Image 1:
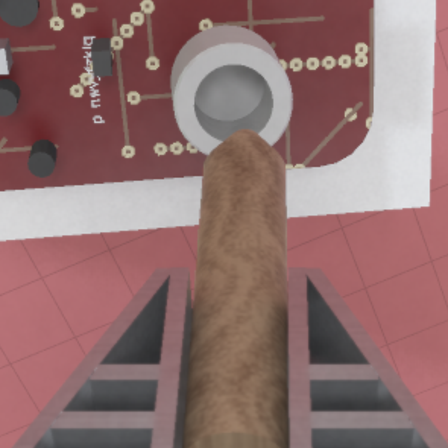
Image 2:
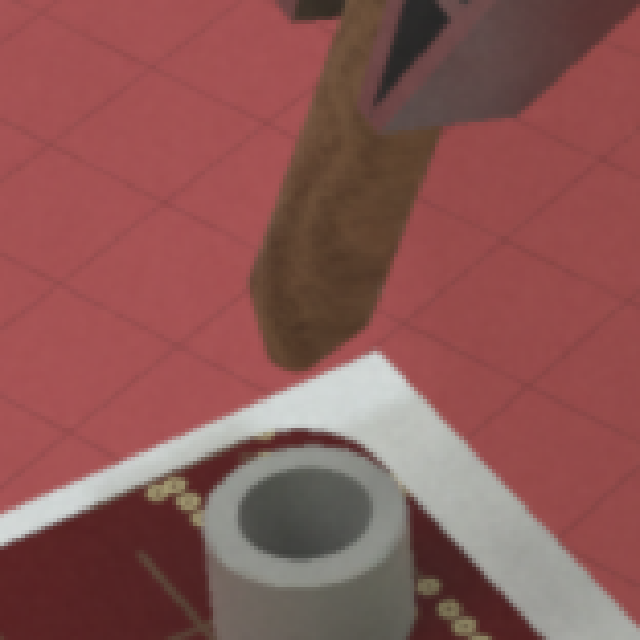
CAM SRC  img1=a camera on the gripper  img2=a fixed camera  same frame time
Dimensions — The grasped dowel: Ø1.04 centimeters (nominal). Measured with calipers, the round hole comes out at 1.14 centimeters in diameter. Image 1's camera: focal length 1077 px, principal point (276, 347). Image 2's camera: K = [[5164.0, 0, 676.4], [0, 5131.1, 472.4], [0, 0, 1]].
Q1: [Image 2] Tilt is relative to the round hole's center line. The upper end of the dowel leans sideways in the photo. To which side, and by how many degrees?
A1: Right, 19.8°
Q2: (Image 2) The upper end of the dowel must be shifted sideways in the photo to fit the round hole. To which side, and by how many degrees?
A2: Left, 19.8°
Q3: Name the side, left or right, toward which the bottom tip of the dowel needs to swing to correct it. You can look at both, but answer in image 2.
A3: right
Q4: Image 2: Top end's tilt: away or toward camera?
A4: away
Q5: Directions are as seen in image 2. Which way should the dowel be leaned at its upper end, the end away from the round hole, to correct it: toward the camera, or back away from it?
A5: Toward the camera
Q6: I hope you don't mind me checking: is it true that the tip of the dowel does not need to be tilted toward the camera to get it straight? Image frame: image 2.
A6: Yes
